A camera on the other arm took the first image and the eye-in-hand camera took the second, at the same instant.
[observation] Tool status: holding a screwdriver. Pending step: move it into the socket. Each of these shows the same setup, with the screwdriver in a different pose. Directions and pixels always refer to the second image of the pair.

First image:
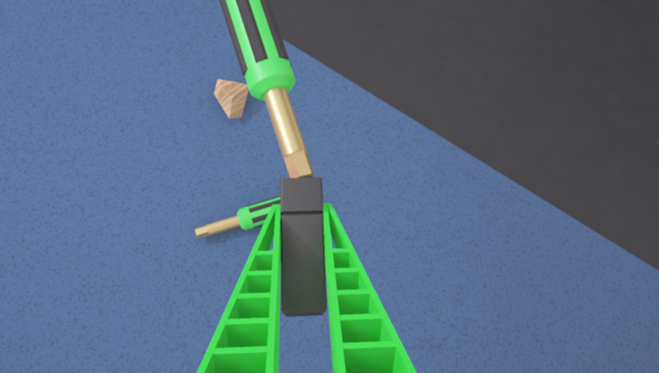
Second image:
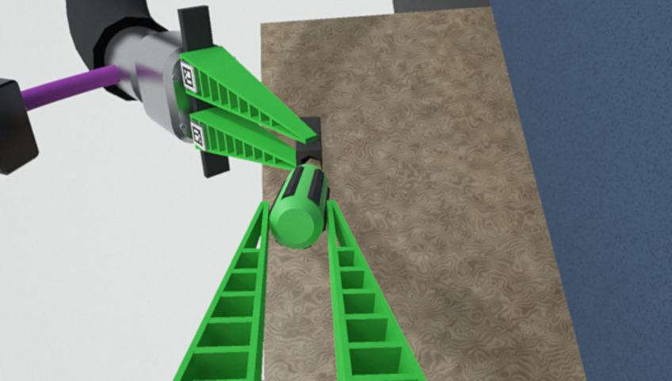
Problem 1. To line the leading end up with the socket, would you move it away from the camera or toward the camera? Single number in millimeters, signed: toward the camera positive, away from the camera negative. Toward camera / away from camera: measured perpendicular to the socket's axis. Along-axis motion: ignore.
0.9
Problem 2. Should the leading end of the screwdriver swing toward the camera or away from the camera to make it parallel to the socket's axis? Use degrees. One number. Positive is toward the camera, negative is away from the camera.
16
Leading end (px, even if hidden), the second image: [312, 167]
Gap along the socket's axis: 2.1 mm

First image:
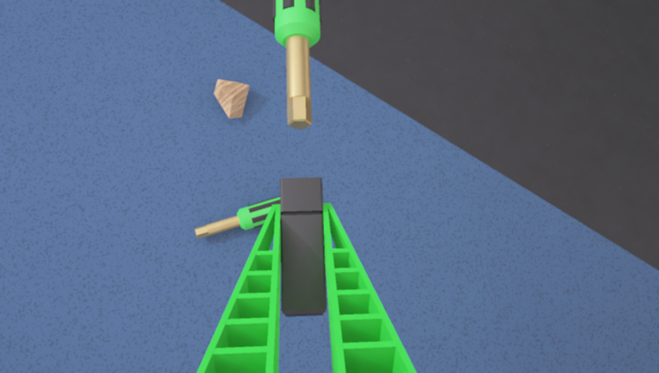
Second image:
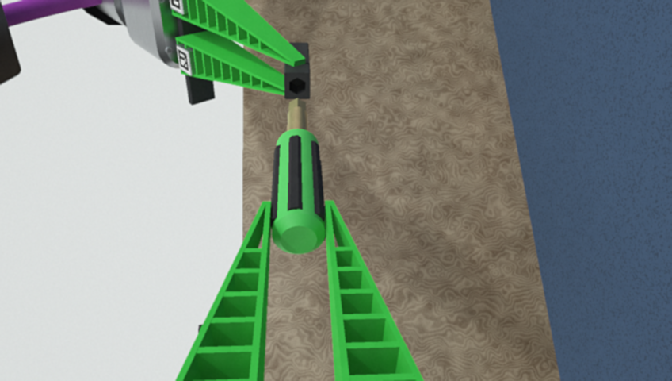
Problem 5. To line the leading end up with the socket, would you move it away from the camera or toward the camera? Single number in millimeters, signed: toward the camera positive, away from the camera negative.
0.0
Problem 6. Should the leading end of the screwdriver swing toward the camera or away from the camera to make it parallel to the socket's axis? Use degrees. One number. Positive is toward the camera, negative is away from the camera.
0
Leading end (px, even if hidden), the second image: [297, 106]
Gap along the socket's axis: 23.5 mm
